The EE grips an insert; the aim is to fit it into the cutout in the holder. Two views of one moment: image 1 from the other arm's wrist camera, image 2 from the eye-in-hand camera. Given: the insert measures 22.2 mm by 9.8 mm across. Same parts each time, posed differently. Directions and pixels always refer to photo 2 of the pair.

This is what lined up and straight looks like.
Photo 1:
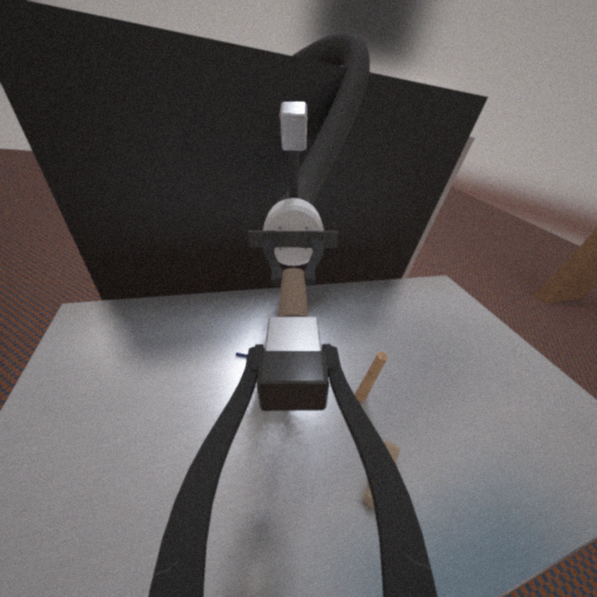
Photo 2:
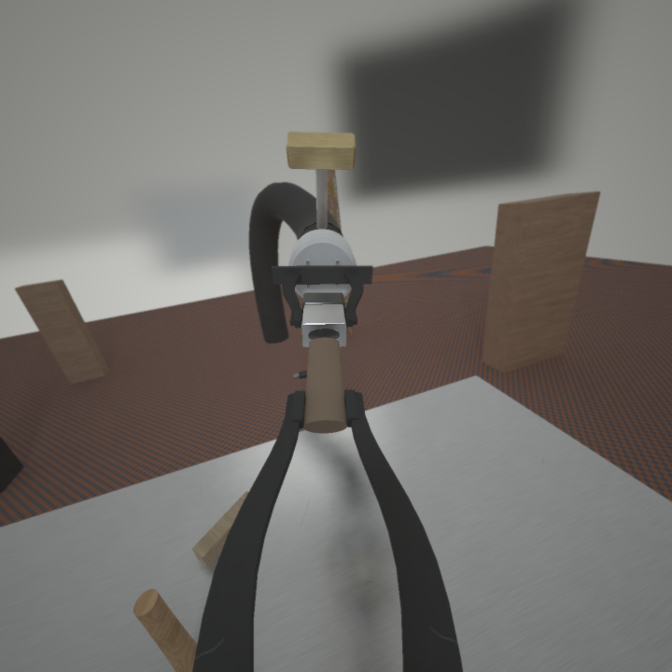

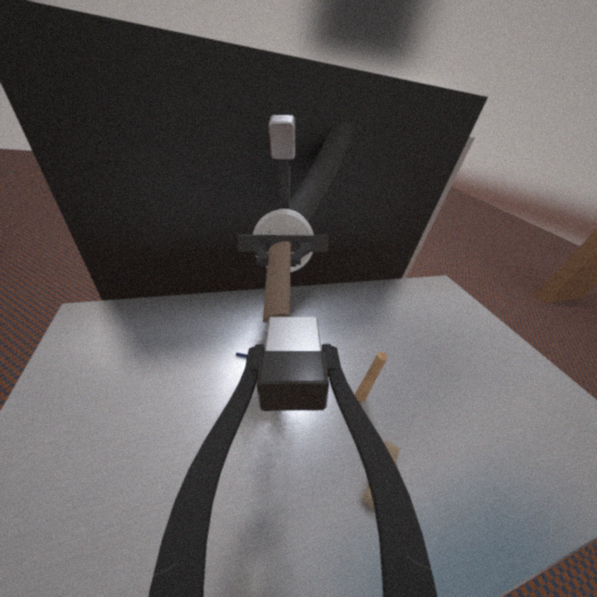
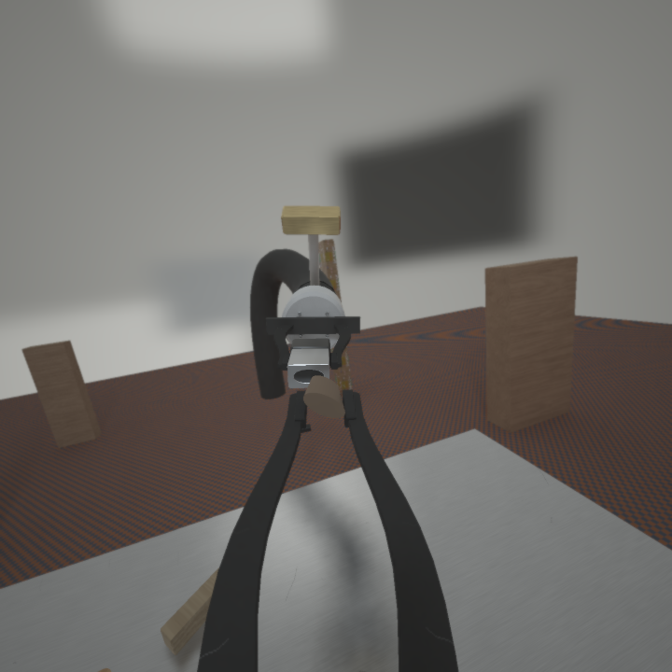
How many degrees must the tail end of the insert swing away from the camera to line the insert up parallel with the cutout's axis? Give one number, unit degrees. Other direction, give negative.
21.3

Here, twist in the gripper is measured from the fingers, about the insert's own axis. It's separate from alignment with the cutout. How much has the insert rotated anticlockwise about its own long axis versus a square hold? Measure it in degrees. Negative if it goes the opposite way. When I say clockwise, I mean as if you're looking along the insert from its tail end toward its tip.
-24.8

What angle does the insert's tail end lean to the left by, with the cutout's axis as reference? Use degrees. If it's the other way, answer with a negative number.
1.6

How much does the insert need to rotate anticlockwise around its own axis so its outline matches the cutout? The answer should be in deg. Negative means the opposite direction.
24.7

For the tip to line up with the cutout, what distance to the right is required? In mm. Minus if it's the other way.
-13

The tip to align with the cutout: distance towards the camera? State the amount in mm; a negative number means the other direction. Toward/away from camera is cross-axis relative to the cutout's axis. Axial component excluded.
-1
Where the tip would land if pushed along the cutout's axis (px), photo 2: (324, 376)

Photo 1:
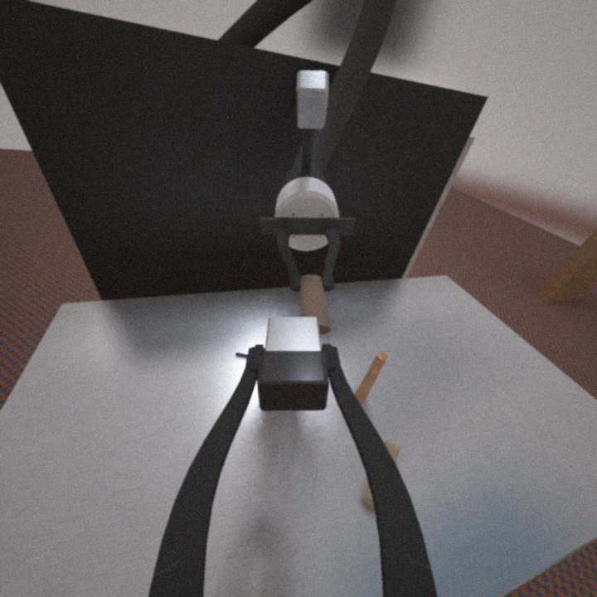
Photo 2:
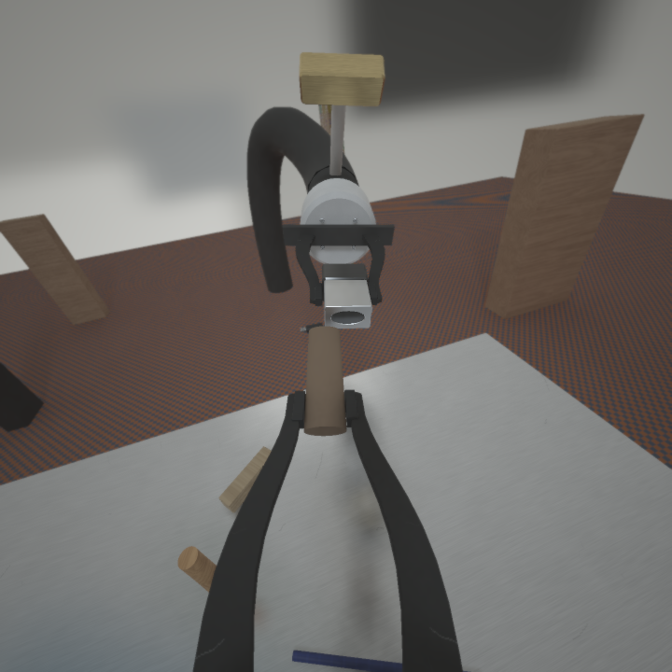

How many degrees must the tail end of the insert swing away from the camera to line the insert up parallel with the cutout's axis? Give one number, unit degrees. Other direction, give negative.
1.2

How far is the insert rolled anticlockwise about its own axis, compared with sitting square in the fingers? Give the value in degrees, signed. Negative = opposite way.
0.0

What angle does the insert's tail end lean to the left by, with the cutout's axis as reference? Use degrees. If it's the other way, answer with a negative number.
0.2

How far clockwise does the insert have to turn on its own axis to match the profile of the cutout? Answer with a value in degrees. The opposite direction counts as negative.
0.0

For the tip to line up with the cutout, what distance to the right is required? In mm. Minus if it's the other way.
17

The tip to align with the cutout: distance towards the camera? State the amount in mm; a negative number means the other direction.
5
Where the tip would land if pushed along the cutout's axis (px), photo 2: (324, 325)
